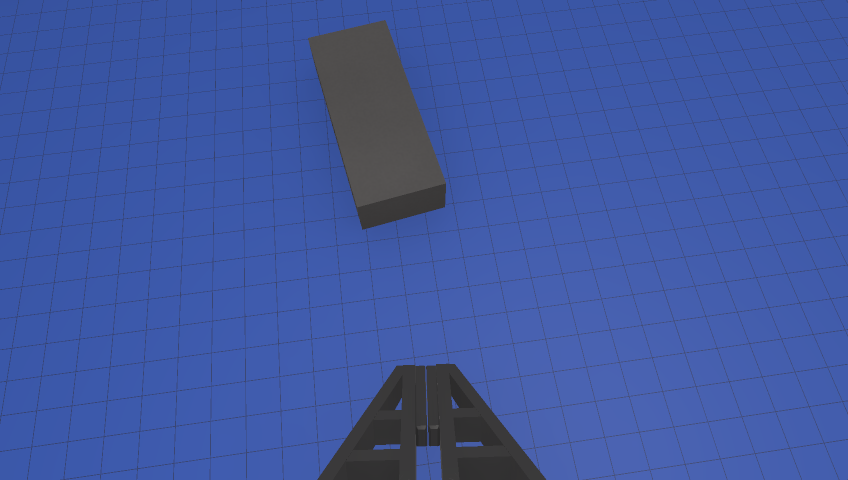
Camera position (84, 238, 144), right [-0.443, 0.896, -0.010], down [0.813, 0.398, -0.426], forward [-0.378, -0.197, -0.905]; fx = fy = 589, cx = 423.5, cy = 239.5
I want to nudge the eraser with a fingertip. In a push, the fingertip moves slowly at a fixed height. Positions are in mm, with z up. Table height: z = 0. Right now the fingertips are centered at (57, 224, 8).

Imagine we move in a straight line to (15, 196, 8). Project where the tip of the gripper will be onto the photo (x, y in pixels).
(400, 183)

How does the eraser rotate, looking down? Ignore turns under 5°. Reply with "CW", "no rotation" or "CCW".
no rotation

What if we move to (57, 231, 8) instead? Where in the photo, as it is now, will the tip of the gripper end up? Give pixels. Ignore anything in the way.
(450, 385)

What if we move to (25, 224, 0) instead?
(480, 269)
